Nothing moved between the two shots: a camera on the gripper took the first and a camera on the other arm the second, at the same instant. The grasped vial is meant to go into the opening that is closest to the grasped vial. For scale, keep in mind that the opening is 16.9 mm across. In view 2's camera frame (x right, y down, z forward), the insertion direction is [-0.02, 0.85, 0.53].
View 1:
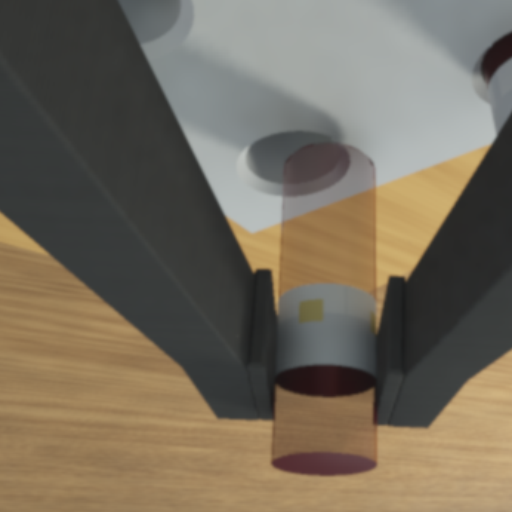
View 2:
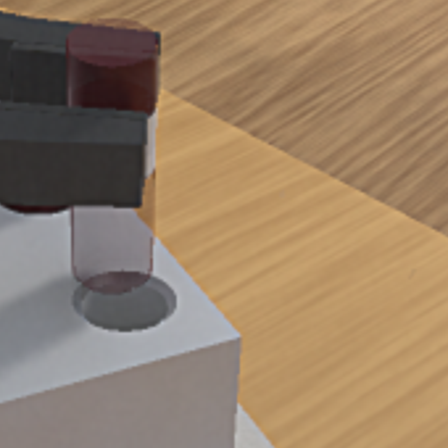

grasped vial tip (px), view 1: (329, 166)
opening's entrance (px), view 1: (293, 165)
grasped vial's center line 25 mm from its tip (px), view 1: (327, 298)
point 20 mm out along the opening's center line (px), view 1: (303, 266)
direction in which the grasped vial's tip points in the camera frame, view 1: [0.00, -0.93, 0.36]
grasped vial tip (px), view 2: (112, 269)
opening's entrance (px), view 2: (124, 300)
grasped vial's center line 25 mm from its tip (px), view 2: (112, 167)
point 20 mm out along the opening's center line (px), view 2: (126, 212)
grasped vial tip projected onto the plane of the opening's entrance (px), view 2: (112, 281)
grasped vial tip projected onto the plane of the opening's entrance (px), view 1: (328, 153)
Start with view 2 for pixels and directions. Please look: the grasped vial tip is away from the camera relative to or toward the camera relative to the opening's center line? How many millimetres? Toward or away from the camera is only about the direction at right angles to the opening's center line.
away, 6.4 mm
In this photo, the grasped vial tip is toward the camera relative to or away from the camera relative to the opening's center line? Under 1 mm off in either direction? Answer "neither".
away
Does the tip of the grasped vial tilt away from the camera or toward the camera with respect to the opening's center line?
away
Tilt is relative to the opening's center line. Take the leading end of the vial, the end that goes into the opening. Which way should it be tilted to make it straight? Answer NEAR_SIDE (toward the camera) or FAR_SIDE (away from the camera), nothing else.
NEAR_SIDE
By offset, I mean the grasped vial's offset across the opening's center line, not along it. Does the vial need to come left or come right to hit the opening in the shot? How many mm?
Right, 2.5 mm
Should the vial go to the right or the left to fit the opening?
It should go to the right.
